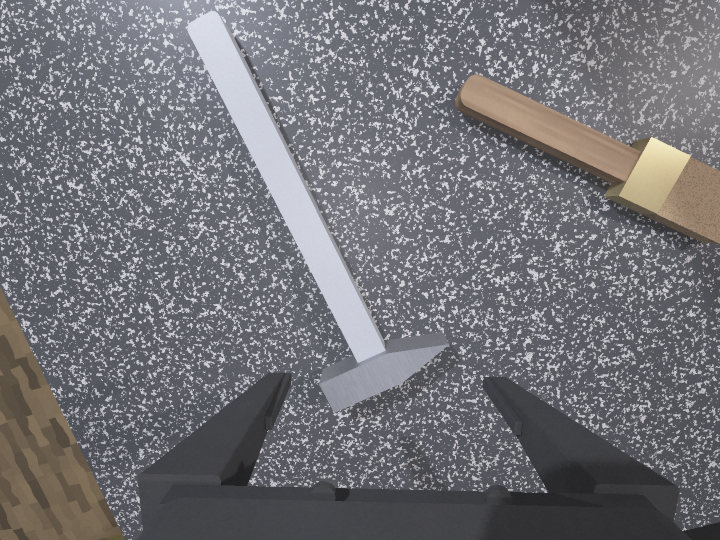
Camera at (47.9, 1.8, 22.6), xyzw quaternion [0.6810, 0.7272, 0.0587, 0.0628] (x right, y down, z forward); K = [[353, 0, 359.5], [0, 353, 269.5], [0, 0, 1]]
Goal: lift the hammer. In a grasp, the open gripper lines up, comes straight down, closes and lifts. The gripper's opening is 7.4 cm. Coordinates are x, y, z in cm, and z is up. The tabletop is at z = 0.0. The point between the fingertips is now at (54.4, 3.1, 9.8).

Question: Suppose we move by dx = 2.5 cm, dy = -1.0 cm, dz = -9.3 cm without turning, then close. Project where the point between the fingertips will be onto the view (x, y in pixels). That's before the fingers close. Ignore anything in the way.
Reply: (359, 346)

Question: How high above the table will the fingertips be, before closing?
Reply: 0.5 cm

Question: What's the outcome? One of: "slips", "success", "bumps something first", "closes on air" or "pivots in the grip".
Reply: bumps something first

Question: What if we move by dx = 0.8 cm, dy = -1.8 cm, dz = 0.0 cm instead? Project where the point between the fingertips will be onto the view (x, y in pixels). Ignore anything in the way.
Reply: (338, 394)

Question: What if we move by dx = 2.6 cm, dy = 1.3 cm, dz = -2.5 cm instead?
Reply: (407, 407)

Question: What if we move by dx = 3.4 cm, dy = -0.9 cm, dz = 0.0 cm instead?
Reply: (358, 457)

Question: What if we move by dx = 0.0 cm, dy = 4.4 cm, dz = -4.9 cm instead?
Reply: (465, 340)

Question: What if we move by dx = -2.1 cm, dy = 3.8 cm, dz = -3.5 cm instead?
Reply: (465, 309)

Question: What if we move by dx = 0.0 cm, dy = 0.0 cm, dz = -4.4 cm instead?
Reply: (381, 338)

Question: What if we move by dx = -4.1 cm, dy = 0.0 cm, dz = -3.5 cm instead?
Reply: (388, 261)

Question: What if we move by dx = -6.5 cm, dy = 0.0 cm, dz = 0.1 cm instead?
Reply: (401, 209)
